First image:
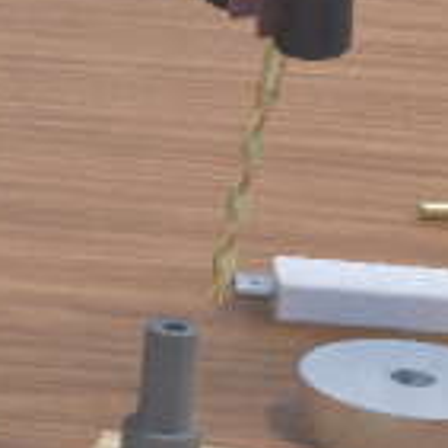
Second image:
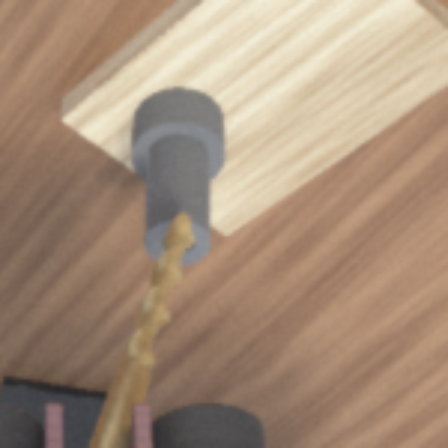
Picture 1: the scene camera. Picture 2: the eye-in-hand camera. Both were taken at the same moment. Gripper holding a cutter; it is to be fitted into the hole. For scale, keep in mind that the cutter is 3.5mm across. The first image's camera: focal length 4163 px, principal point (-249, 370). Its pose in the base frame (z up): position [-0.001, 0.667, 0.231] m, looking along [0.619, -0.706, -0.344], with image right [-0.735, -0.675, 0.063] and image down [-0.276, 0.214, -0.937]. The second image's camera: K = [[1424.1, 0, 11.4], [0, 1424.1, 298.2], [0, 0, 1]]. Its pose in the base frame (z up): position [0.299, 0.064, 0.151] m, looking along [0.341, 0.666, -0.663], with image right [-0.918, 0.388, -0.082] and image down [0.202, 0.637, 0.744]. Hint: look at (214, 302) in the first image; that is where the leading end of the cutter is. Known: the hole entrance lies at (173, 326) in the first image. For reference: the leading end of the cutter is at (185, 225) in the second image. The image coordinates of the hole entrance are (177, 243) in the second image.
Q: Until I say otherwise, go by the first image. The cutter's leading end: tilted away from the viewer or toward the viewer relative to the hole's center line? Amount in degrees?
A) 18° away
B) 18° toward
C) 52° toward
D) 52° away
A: B
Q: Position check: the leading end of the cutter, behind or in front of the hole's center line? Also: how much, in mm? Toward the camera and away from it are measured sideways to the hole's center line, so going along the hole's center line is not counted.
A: 3 mm behind
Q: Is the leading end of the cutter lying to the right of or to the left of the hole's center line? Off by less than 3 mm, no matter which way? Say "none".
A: right
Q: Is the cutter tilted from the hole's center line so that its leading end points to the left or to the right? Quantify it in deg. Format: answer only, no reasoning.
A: 8° left
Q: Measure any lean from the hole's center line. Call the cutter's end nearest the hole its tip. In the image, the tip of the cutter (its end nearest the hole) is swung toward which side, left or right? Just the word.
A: left
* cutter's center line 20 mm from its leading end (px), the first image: (247, 171)
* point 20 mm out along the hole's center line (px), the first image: (186, 197)
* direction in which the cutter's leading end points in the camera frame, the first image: [-0.24, 0.97, 0.06]
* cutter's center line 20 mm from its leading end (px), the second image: (155, 311)
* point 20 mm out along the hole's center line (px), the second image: (176, 369)
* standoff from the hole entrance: 3 mm
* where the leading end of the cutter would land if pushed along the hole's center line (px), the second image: (185, 206)
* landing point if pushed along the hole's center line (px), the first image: (212, 323)
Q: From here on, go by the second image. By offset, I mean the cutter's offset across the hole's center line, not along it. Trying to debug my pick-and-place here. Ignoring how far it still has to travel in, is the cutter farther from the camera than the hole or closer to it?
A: Closer
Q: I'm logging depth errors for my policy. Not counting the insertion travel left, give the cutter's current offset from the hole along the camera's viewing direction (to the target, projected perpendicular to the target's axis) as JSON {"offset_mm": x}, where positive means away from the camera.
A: {"offset_mm": -6}
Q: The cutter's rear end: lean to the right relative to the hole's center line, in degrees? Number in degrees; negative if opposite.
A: -9
